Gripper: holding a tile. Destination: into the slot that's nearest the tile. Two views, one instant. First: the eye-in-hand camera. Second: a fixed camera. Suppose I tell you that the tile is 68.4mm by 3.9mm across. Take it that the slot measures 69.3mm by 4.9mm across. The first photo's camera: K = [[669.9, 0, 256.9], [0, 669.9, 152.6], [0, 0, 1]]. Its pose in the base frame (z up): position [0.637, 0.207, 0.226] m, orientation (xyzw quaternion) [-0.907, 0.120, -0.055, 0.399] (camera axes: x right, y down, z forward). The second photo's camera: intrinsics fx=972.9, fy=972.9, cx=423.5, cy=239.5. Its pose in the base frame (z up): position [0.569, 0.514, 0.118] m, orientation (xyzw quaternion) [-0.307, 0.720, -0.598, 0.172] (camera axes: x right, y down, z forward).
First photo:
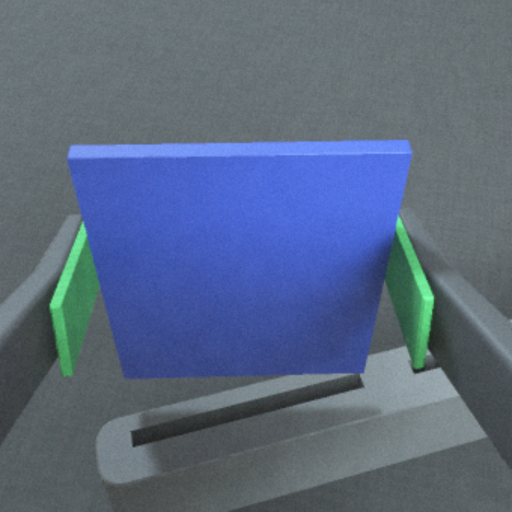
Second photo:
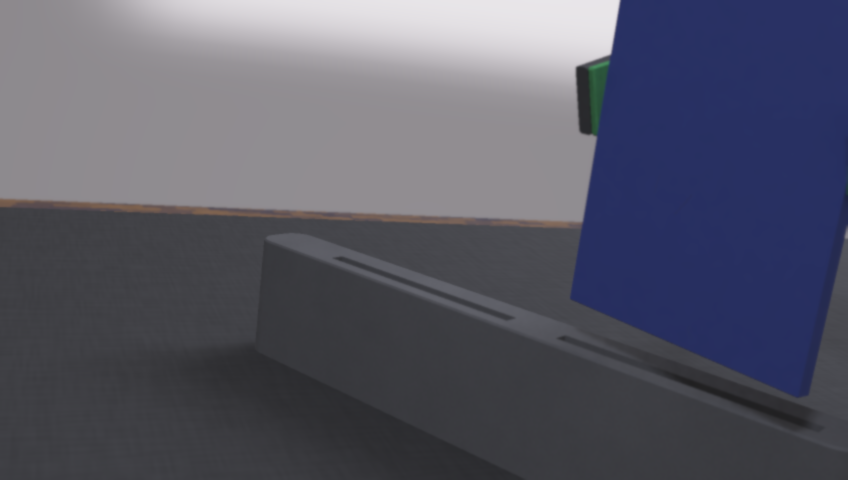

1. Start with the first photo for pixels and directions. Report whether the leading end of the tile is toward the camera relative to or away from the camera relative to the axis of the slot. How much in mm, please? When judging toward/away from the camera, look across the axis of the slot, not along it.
away, 6.2 mm
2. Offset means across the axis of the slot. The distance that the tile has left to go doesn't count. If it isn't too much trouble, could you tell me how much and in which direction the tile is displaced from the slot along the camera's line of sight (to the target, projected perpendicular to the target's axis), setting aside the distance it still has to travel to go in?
6.2 mm away from the camera
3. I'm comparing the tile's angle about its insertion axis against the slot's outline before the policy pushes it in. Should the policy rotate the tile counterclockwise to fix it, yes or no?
Yes.
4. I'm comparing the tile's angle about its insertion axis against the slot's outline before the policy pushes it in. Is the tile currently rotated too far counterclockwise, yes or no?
No.
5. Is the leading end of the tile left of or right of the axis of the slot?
left
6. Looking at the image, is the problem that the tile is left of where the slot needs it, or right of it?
It's left of it.
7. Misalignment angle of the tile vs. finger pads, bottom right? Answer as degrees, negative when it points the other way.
0
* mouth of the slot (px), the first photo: (250, 408)
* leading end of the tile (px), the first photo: (244, 370)
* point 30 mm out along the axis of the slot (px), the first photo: (250, 353)
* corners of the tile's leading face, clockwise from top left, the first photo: (126, 366), (362, 361), (363, 373), (124, 379)
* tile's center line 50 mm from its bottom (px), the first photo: (242, 261)
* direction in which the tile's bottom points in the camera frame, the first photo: [0.00, 0.73, 0.68]
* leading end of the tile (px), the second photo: (675, 342)
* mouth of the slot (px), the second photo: (679, 379)
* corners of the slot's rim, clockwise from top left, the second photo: (555, 338), (565, 335), (825, 427), (818, 432)
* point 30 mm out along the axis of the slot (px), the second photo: (702, 260)
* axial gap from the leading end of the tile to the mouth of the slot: 10.7 mm
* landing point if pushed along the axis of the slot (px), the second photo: (667, 384)
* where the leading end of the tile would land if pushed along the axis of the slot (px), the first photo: (244, 388)
